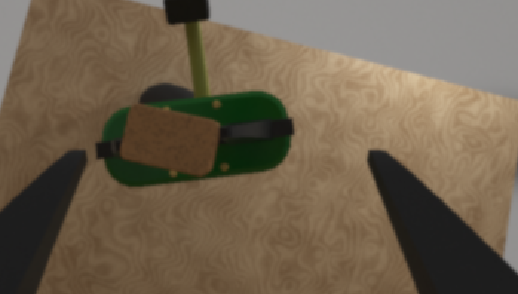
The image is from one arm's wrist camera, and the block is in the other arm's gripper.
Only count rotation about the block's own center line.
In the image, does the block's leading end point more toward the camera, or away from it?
toward
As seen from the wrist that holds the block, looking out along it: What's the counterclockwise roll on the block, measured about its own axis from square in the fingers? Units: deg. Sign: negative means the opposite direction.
19
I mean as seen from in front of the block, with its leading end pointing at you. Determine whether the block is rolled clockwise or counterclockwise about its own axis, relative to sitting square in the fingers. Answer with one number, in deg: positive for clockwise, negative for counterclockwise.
19
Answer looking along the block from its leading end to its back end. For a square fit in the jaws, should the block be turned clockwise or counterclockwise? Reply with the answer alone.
counterclockwise
